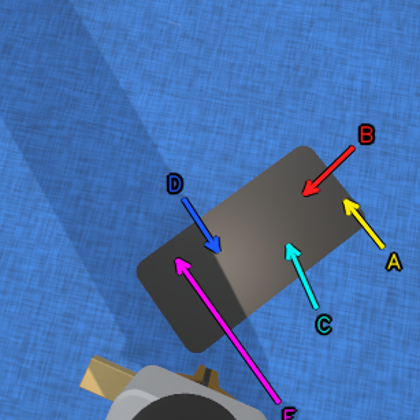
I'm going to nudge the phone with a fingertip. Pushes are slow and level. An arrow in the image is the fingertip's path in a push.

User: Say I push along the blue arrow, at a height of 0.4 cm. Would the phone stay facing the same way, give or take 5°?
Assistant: No.

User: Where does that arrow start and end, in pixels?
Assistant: From [184, 199] to [217, 250]
